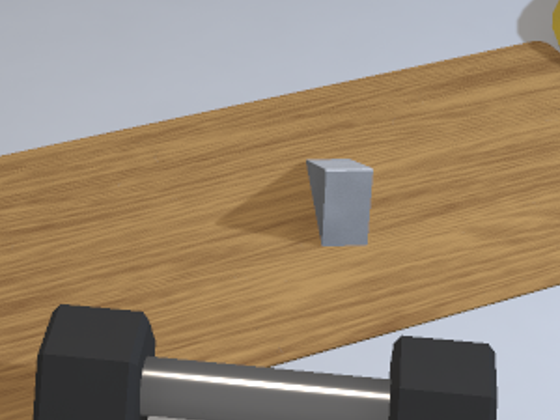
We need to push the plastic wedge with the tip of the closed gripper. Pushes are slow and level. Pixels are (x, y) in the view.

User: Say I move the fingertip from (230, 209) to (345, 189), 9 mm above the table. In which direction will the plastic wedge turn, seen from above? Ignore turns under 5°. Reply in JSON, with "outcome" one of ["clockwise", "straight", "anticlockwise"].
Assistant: {"outcome": "clockwise"}
